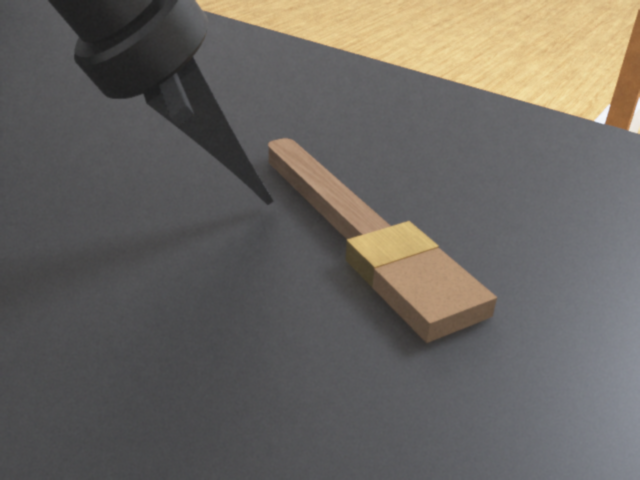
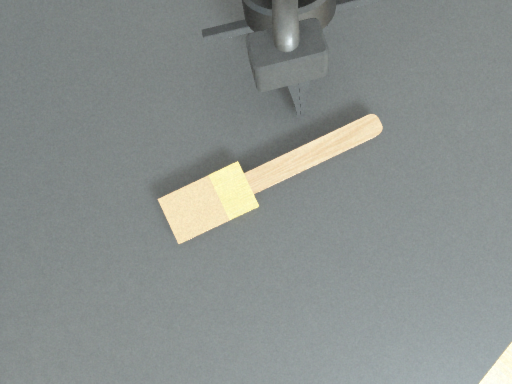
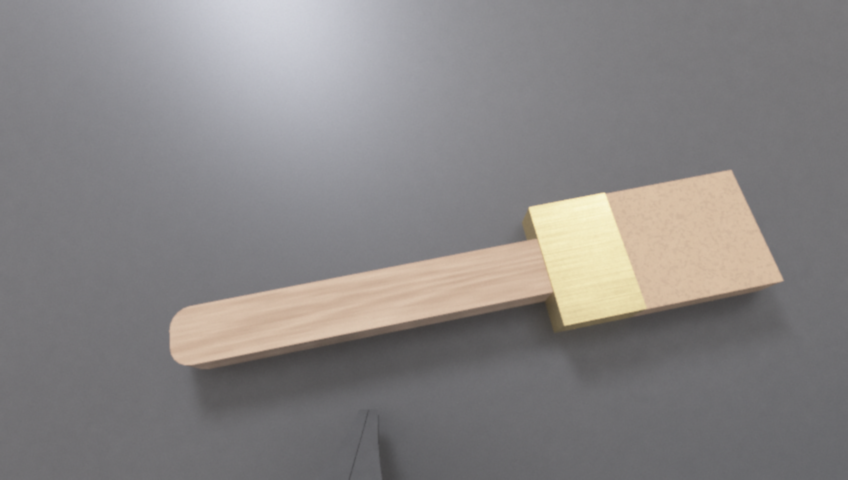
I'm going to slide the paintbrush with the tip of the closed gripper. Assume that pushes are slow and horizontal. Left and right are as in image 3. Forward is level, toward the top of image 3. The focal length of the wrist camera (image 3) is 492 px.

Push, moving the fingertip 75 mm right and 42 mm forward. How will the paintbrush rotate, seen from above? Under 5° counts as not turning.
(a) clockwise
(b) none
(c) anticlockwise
c

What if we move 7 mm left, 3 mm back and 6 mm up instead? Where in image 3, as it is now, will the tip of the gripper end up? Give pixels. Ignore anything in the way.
[340, 424]

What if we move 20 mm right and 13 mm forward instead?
[436, 369]
